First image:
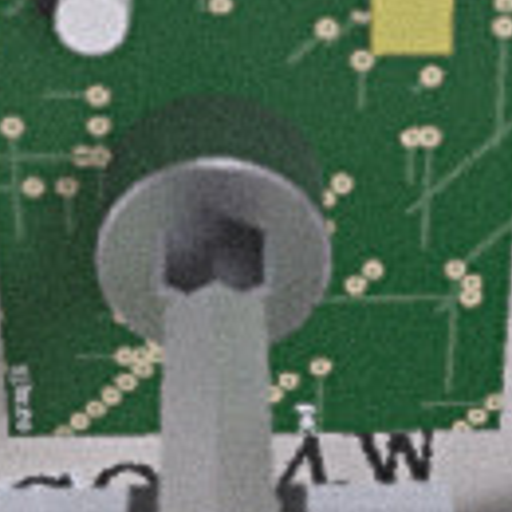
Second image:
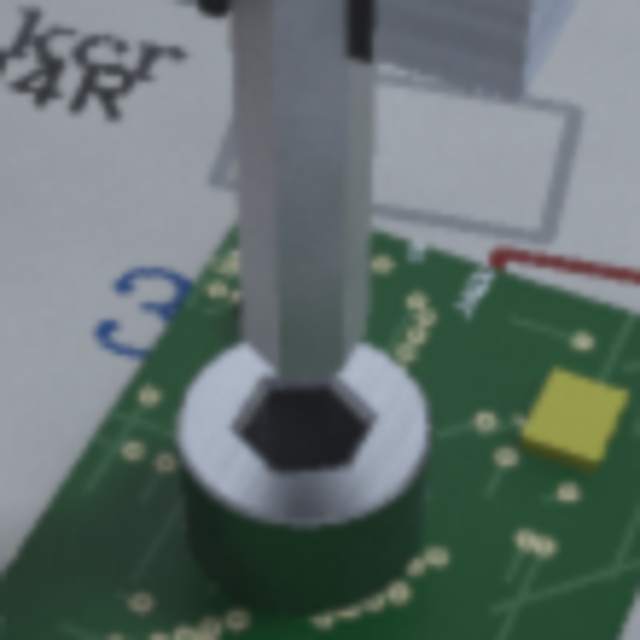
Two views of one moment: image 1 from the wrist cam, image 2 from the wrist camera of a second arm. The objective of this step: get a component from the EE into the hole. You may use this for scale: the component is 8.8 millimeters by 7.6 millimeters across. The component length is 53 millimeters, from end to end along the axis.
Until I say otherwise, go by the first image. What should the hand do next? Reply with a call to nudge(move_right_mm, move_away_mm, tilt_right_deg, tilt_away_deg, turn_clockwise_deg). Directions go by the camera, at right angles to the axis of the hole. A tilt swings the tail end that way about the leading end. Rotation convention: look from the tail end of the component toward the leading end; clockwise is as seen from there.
nudge(-0.1, 0.0, 0, 0, 0)
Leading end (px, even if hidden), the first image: (215, 326)
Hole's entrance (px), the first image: (213, 264)
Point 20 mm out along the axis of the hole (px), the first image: (215, 413)
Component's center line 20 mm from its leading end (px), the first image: (217, 490)
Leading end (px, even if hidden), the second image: (305, 339)
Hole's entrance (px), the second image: (304, 421)
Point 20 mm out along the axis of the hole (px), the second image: (304, 220)
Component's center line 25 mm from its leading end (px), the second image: (304, 48)
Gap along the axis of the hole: 8.8 mm
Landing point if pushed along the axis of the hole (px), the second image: (305, 422)
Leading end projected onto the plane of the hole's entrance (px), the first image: (214, 264)
